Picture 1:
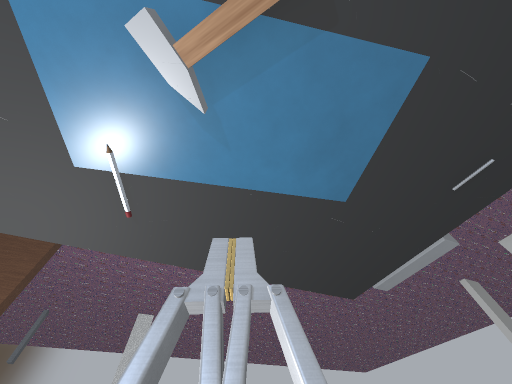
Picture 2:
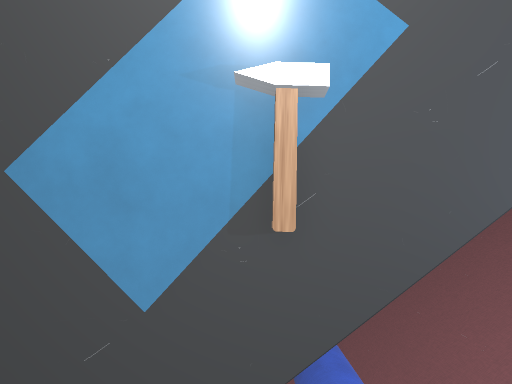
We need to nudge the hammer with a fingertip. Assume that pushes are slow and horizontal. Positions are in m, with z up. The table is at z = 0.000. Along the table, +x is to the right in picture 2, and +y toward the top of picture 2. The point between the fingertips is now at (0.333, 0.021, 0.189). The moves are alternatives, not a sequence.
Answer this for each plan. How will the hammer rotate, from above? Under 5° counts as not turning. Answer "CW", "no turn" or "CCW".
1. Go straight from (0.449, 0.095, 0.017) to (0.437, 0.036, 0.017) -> no turn
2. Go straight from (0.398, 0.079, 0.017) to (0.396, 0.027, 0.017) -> CCW
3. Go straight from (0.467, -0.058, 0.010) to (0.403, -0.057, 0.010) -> CW
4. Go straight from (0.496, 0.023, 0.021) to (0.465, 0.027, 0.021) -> no turn
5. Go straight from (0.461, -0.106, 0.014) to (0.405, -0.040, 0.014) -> CW
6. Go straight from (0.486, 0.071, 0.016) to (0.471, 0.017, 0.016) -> CW
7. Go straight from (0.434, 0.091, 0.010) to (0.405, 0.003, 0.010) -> CCW
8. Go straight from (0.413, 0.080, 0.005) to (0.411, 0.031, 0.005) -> CCW
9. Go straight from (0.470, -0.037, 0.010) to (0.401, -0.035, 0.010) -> CW
